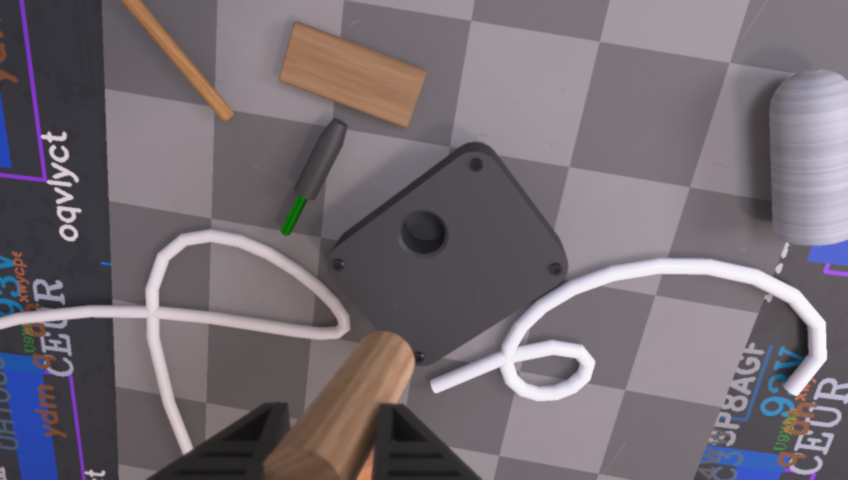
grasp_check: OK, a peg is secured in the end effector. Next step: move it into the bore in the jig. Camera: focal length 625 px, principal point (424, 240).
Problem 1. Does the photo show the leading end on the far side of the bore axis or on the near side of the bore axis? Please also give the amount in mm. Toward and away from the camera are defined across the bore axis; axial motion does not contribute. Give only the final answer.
5 mm to the near side
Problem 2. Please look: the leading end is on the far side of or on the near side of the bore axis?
near side
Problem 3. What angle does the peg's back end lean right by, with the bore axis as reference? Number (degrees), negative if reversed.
-9
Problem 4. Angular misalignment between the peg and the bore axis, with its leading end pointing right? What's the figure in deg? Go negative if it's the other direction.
9
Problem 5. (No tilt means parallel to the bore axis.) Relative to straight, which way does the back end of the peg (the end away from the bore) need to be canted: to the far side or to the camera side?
Far side
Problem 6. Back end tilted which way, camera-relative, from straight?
Toward the camera.
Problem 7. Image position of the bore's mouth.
(422, 234)
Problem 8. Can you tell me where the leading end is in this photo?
(384, 359)
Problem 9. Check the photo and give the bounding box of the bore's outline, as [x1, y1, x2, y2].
[400, 213, 445, 255]
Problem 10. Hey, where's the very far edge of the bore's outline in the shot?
(417, 254)
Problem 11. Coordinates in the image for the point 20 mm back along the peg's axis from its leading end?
(354, 406)
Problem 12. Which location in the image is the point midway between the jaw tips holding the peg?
(334, 419)
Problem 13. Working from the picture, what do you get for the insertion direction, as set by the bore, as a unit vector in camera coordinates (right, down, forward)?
[0.09, -0.35, 0.93]
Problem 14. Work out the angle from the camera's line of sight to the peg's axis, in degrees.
28
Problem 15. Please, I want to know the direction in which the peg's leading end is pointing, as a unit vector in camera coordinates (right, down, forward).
[0.20, -0.22, 0.95]
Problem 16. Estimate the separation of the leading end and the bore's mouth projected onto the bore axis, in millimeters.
90
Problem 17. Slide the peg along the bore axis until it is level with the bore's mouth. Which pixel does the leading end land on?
(422, 219)
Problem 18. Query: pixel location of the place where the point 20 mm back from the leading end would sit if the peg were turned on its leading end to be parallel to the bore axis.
(368, 420)
